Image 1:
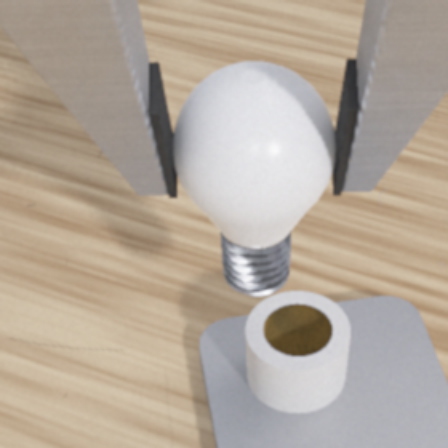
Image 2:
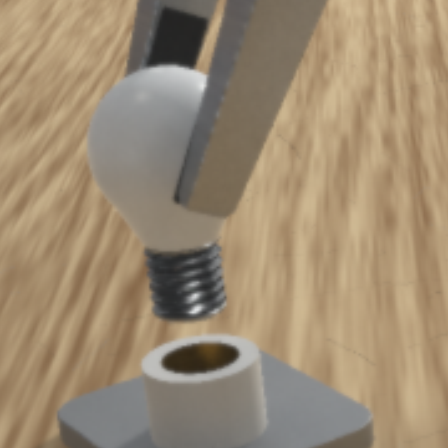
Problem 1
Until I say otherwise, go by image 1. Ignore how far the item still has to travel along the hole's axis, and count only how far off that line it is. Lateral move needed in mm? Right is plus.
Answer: 7.5 mm
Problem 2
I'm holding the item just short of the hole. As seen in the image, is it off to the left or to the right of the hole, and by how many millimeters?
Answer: To the left, 7.5 mm
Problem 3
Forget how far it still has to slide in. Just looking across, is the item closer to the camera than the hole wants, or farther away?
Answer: farther away
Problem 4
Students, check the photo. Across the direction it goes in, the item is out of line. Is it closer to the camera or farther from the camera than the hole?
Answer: Farther
